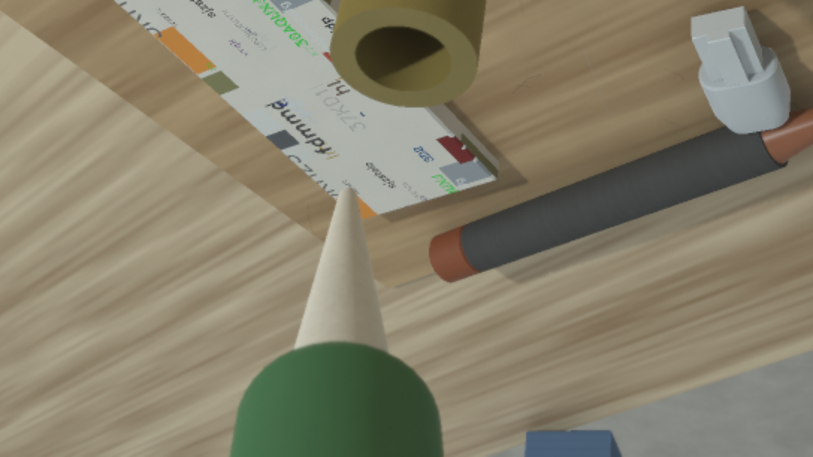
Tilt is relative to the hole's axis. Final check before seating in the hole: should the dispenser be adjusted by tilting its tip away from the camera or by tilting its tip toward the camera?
It should be adjusted by tilting its tip 31.2° toward the camera.
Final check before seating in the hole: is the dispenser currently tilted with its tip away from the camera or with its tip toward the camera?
It is tilted with its tip 31.2° away from the camera.
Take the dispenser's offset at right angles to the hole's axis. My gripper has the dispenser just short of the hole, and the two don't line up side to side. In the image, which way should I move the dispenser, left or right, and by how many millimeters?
Right, 3.6 mm
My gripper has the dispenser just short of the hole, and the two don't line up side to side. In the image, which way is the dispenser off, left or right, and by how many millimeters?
Left, 3.6 mm
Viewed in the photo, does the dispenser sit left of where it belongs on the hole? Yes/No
Yes
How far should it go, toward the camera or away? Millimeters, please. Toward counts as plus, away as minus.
+6.3 mm
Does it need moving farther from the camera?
No.
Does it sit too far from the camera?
Yes.
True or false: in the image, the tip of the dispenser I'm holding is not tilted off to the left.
False
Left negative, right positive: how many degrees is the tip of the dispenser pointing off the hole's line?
-4.2°
